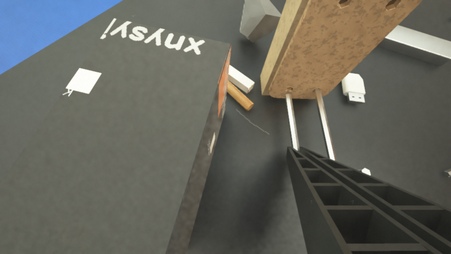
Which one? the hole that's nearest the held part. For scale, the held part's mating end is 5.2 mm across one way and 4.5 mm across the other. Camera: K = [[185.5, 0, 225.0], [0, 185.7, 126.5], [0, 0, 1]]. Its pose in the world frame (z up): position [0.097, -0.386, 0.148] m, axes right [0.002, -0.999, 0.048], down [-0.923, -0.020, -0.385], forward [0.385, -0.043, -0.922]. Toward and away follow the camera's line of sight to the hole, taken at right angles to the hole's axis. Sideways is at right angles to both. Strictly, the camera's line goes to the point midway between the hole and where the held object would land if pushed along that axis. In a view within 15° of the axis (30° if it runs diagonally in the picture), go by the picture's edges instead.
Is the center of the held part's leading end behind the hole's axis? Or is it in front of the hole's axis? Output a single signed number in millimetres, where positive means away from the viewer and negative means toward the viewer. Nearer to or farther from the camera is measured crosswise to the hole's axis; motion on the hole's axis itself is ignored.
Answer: 3.4

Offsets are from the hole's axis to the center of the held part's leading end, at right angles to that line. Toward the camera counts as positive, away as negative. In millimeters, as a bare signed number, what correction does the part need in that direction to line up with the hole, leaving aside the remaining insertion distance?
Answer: 3.4

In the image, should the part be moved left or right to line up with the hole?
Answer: Right

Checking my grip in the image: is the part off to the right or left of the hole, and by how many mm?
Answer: Left, 1.8 mm

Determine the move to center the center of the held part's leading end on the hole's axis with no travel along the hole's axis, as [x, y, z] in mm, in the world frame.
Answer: [0.0, -0.2, 3.9]

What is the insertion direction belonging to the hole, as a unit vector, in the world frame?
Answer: [1.00, 0.00, 0.00]

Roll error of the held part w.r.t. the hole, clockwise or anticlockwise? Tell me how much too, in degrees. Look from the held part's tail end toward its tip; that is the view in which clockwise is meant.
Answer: Unclear from this view: somewhere between 18 degrees clockwise and 52 degrees anticlockwise. A closer look or another angle would help.
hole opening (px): (289, 89)
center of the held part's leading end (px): (287, 94)
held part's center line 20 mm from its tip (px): (291, 116)
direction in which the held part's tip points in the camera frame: [0.00, -0.92, 0.38]
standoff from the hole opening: 2.8 mm
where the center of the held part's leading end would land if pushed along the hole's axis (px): (287, 92)
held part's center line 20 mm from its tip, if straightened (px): (291, 116)
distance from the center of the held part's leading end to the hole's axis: 3.9 mm
